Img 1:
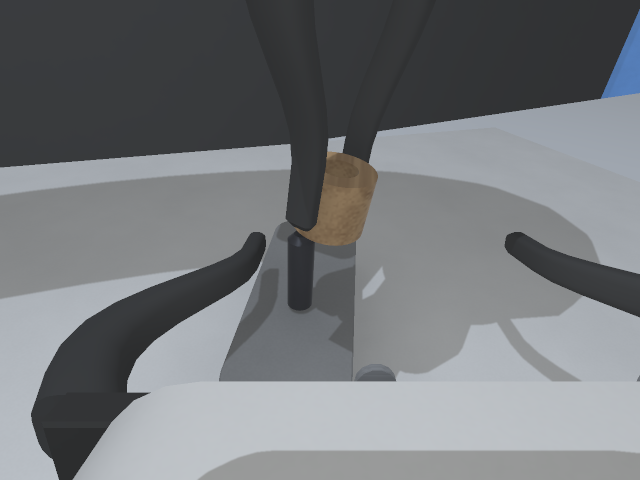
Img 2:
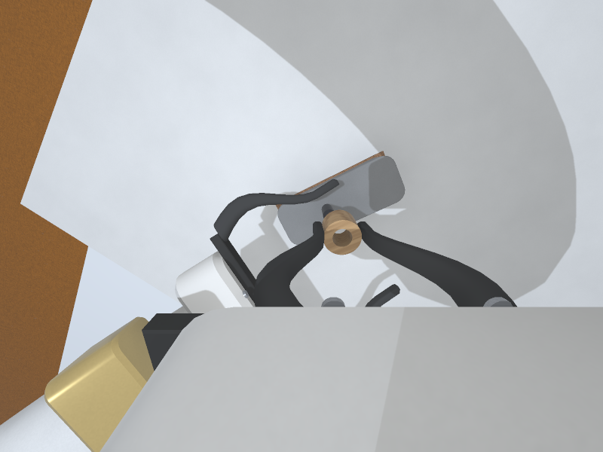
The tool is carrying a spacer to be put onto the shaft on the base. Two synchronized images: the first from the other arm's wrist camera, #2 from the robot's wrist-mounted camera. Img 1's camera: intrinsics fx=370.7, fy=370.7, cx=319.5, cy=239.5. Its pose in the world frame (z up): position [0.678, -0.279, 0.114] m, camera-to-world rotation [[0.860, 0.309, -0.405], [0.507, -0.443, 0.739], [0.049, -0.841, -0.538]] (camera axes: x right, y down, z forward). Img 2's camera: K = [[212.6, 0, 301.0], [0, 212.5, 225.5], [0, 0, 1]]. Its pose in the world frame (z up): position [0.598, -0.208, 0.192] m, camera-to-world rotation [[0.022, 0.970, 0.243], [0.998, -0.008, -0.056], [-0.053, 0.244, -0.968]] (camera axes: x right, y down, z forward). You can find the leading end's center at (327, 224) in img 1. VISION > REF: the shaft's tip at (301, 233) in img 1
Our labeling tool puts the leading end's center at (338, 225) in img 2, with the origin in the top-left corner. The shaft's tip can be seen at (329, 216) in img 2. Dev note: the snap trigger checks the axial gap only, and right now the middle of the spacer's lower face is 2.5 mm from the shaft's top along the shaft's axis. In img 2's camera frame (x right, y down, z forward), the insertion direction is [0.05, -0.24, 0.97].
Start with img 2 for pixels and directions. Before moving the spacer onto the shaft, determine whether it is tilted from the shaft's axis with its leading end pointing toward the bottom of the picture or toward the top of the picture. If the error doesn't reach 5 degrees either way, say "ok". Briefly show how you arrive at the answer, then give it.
Leading end at (338, 225)
10 mm back along its center line: (340, 231)
If it were straight, that would be at (340, 229)
The difference has a component of 2.1 px toward the bottom of the picture
At about 1.59 px/mm, that's 2.1 / 1.59 = 1.3 mm
Its rear end leans asin(1.3 / 10) = 7° that way, so its leading end points toward the top of the picture
Answer: up
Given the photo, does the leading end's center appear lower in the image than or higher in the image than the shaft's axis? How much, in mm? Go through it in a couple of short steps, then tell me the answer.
Leading end at (338, 225), shaft at (329, 216)
Gap along the axis ≈ 2.5 mm
Pushed straight on, it lands at (338, 224)
Its miss has a component of 8.3 px toward the bottom of the picture
Scale that way ≈ 1.48 px/mm
Offset = 8.3 / 1.48 = 5.6 mm
Answer: 5.6 mm lower
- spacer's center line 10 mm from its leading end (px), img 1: (333, 196)
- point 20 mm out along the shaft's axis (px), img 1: (303, 171)
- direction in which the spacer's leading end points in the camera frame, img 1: [-0.16, 0.79, 0.59]
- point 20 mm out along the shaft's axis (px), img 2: (332, 223)
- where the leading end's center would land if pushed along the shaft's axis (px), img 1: (326, 231)
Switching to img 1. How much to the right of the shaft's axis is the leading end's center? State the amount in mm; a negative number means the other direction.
7.8
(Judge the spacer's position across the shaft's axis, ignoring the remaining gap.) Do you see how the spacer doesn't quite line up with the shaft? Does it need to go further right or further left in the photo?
It needs to go further left.
